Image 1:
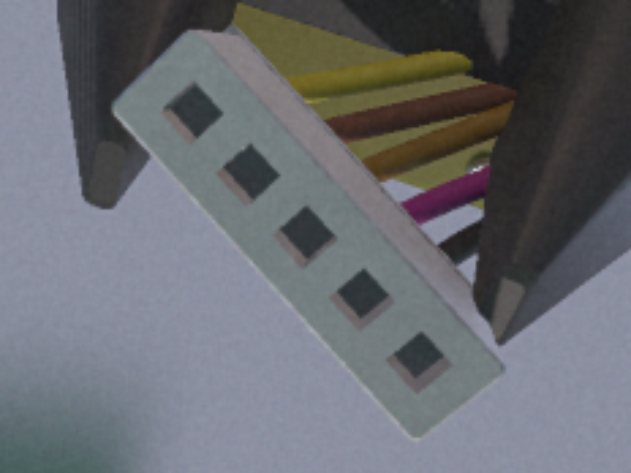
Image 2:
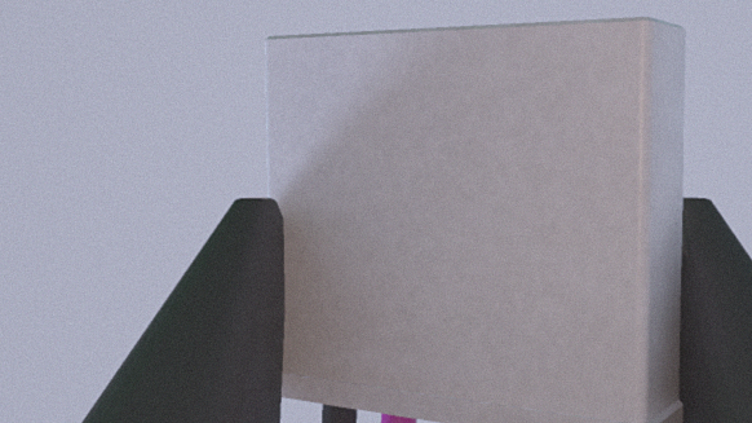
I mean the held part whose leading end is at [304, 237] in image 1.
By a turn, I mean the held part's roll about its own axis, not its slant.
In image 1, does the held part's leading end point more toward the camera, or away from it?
toward
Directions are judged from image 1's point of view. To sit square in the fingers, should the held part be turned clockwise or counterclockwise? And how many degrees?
counterclockwise, 28.5°
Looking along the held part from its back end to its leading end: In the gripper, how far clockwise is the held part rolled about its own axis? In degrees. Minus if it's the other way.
-28.5
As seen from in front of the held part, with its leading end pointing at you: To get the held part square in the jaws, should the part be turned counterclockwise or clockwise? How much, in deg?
counterclockwise, 28.5°
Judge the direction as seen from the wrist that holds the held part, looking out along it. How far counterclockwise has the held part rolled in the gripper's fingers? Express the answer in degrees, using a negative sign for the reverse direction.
28.5
